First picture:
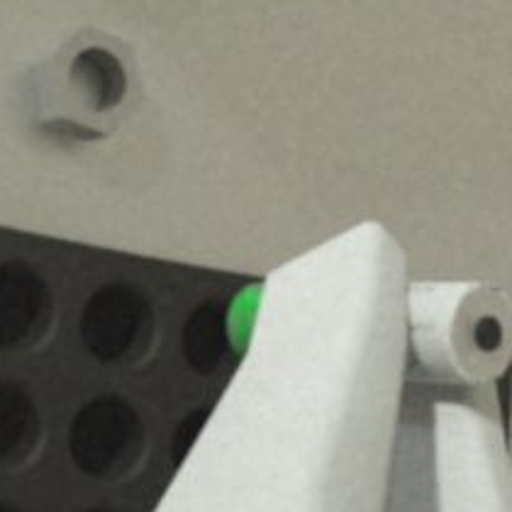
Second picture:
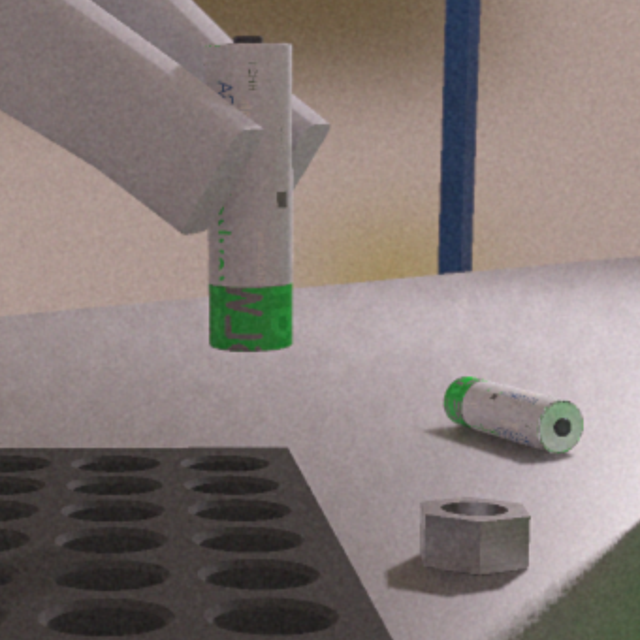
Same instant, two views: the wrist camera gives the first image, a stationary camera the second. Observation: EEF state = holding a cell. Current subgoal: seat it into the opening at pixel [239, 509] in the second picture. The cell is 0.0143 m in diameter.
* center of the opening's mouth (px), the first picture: [218, 340]
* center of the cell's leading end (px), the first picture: [260, 324]
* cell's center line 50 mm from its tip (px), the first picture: [484, 333]
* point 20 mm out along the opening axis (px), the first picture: [279, 342]
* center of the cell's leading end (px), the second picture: [251, 346]
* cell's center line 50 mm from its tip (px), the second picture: [247, 44]
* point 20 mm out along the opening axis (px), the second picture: [240, 391]
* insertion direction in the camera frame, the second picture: [-0.01, 0.99, 0.16]
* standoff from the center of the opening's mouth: 27 mm
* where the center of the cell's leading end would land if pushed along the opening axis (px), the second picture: [249, 499]
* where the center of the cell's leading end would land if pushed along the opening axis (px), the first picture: [180, 323]
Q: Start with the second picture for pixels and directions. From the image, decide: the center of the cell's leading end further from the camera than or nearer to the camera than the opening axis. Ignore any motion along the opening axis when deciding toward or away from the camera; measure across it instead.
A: further
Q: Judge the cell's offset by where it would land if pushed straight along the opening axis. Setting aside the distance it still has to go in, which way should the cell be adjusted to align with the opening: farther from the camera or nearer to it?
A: Nearer
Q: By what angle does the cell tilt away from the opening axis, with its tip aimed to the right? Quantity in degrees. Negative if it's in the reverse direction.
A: 1
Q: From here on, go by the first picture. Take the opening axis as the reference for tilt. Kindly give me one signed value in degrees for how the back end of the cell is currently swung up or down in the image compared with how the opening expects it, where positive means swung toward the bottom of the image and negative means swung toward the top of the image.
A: +2°
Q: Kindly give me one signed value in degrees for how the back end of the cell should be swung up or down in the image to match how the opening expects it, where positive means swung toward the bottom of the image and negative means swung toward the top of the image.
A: -2°
